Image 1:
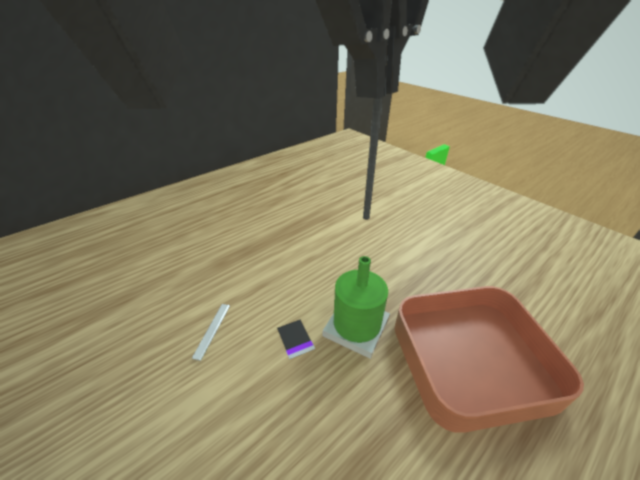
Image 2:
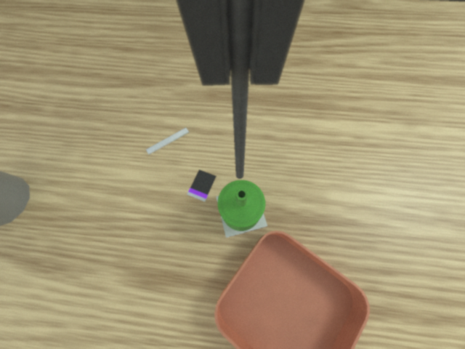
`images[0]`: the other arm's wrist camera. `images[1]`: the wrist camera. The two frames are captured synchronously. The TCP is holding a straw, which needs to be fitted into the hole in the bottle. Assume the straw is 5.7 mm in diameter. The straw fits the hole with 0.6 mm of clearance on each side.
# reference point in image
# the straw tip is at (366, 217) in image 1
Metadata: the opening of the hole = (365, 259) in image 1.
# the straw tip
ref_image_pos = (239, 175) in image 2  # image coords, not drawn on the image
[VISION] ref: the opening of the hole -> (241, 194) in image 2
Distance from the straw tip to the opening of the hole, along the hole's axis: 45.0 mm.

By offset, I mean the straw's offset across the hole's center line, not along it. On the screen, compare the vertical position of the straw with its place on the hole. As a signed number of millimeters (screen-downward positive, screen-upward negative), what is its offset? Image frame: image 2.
-2.6 mm
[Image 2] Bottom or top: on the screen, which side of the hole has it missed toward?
top
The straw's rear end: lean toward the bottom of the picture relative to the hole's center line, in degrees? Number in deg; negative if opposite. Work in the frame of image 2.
-1
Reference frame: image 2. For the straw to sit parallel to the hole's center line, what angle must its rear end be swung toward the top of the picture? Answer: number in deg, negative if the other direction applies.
-1
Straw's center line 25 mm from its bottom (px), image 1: (369, 190)
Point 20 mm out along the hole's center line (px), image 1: (367, 242)
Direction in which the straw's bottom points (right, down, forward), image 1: [0.01, 0.78, 0.62]
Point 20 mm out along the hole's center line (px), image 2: (241, 188)
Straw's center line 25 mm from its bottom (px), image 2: (239, 160)
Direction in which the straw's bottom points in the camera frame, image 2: [0.03, 0.34, 0.94]
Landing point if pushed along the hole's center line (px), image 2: (239, 191)
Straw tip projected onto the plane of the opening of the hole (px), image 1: (361, 259)
